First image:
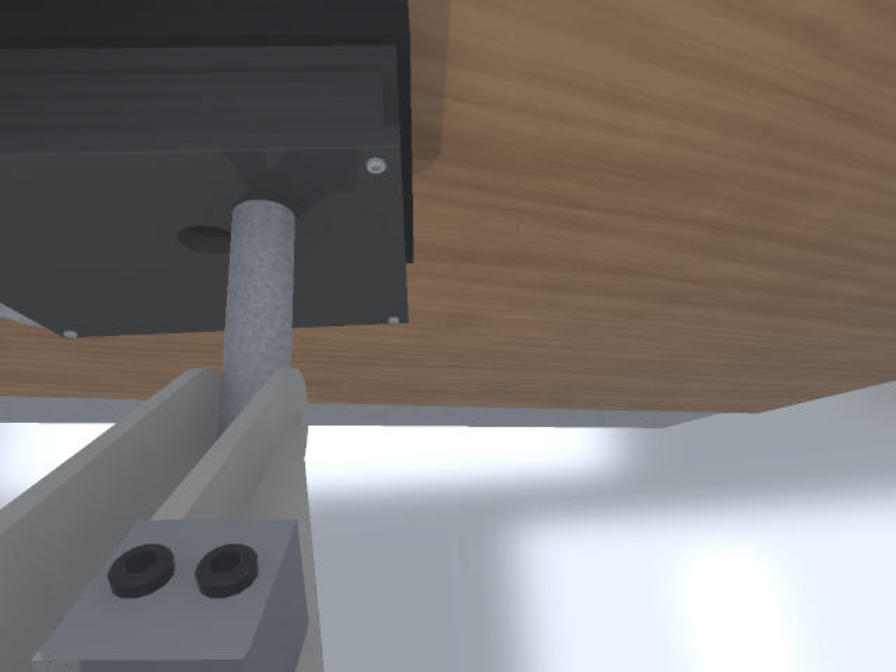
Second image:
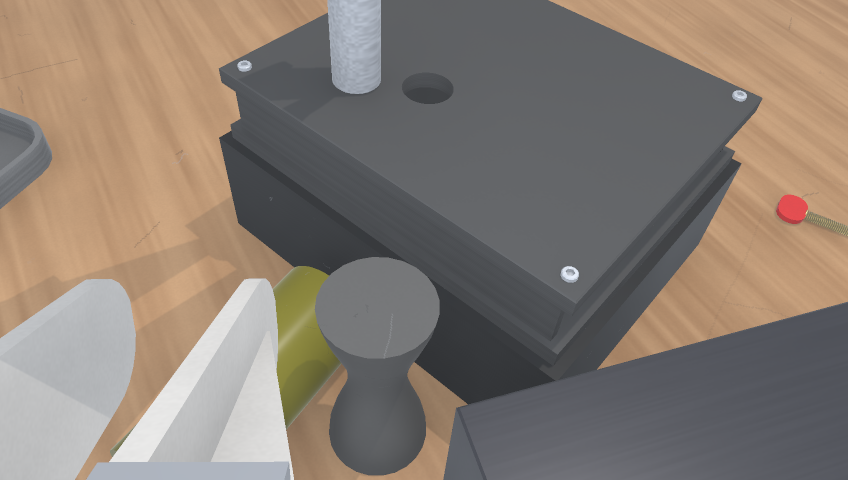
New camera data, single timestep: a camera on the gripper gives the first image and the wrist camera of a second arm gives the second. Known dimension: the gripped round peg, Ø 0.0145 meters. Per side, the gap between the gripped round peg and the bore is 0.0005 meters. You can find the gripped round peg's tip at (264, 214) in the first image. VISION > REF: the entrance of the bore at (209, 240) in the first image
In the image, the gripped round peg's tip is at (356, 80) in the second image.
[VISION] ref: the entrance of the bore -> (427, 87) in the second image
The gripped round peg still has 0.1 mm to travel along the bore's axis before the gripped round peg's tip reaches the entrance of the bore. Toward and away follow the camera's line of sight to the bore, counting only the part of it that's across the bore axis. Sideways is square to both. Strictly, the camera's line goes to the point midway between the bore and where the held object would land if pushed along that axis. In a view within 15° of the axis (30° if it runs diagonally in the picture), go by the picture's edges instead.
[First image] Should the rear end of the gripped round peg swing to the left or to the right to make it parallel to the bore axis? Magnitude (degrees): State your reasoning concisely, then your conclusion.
Tip at (264, 214)
30 mm back along its center line: (259, 329)
If it were straight, that would be at (259, 329)
The difference has a component of 0.0 px to the right
At about 4.62 px/mm, that's 0.0 / 4.62 = 0.0 mm
Its rear end leans asin(0.0 / 30) = 0° that way
Final answer: 0°
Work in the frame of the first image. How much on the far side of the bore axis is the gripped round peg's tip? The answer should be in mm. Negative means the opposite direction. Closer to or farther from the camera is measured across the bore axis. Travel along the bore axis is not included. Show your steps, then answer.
The first image: tip at (264, 214), bore at (209, 240)
The second image: tip at (356, 80), bore at (427, 87)
Let g be the gap along the axis, d the offset away from the first image's camera, and s the offset to the right in the first image
s ≈ 12.5 mm
In the first image it looks -8.1 mm out along the axis: 0.89 g + 0.46 d - 0.02 s = -8.1
In the second image it looks -21.3 mm across the axis (right is positive): 0.84 d - 0.55 s = -21.3
Solving: g = 0.1 mm, d = -17.2 mm
Final answer: -17.2
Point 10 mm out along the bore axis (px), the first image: (207, 275)
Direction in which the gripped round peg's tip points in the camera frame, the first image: [-0.06, -0.94, 0.32]
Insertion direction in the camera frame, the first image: [-0.06, -0.94, 0.32]
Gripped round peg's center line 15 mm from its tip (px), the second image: (355, 36)
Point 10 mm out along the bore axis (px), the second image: (429, 59)
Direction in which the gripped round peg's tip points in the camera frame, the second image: [-0.05, 0.66, 0.75]
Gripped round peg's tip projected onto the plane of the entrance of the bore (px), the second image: (356, 81)
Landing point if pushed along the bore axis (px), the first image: (264, 213)
